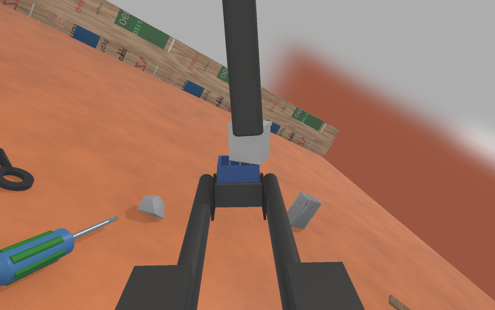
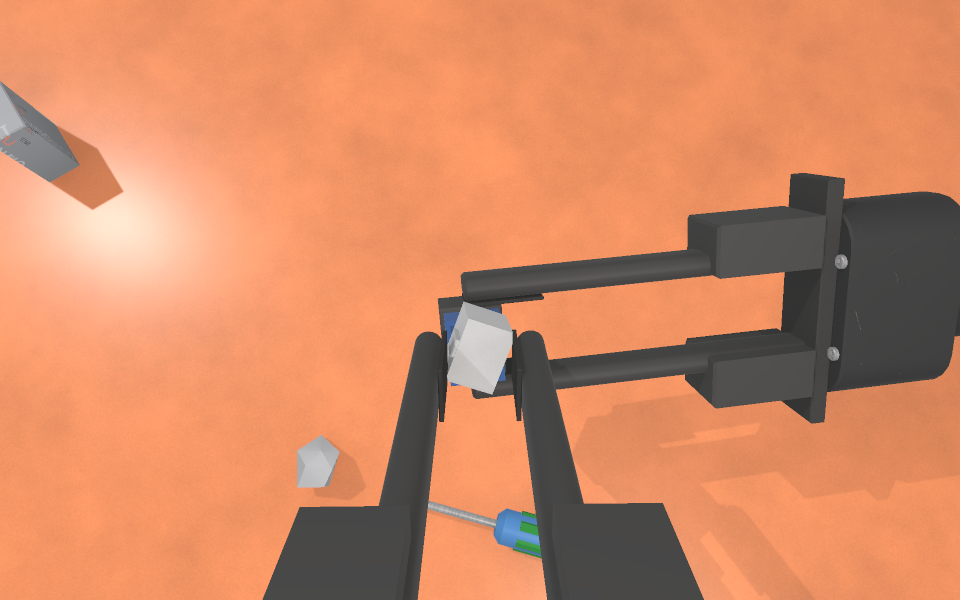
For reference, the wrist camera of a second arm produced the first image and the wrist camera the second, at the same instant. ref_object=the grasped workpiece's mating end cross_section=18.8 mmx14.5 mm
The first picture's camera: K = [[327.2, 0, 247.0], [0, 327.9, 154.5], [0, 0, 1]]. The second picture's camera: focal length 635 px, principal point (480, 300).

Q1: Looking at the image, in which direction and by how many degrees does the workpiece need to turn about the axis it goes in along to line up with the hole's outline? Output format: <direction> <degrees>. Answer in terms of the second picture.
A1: counterclockwise 25
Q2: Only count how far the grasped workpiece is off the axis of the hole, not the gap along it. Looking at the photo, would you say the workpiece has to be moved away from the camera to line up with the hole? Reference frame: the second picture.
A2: Yes
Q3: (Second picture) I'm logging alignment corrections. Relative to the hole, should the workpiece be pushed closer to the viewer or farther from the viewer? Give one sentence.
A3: It should be pushed farther from the viewer.
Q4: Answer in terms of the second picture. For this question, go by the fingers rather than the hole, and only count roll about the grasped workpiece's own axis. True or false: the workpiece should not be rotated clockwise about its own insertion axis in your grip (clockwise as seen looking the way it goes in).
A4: True
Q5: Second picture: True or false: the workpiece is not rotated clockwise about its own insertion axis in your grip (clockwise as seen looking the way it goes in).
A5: False
